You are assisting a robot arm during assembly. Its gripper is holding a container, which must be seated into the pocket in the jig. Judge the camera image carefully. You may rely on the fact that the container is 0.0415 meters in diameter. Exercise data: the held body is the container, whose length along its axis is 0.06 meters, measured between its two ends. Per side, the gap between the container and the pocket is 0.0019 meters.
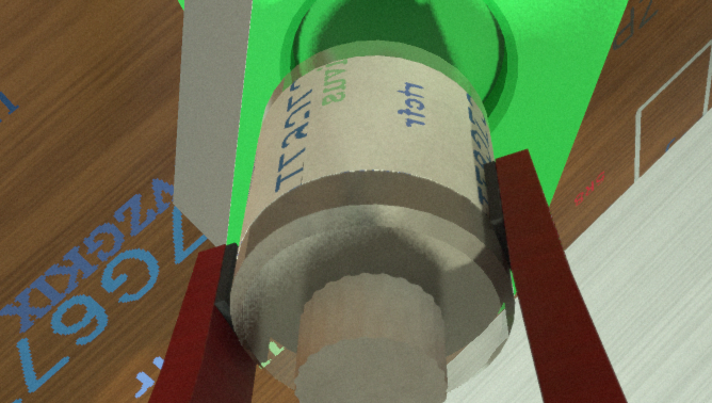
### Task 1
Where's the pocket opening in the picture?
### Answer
(398, 75)
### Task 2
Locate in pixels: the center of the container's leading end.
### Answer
(375, 137)
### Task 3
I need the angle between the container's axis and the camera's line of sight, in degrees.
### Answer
34°
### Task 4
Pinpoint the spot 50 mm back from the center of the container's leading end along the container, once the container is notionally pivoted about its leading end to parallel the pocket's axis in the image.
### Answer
(367, 328)
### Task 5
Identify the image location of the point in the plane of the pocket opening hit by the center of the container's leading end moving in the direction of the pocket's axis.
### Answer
(377, 64)
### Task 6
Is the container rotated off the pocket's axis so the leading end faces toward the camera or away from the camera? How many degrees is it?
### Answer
toward, 1°
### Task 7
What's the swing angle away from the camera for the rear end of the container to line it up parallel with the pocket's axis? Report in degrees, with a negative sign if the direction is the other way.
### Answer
-1
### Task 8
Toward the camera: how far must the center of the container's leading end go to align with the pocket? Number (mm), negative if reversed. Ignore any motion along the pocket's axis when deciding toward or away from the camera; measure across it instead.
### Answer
-2
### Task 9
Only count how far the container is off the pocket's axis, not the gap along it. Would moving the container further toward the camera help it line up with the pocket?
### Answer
No
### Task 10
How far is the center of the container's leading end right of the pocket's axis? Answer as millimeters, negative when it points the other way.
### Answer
-4
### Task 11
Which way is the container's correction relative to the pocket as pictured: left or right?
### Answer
Right
